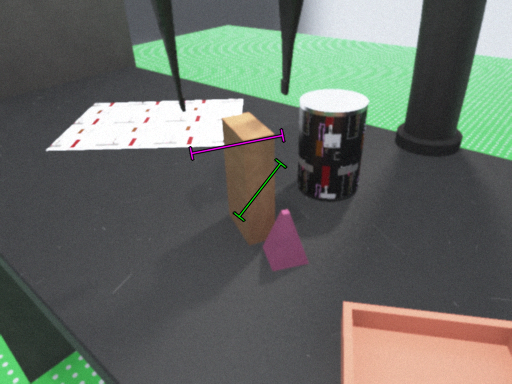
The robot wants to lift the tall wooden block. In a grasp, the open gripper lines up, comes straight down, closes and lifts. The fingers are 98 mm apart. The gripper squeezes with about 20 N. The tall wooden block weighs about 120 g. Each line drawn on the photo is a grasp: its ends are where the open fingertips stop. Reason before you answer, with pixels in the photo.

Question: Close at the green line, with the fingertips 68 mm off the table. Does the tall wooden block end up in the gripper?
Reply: Open fingertips: [239, 216] and [280, 163]
Way in: clear.
The fingers overlap it by 48 mm from their tips.
They only catch its edge, so the first finger pushes it aside.
Answer: No
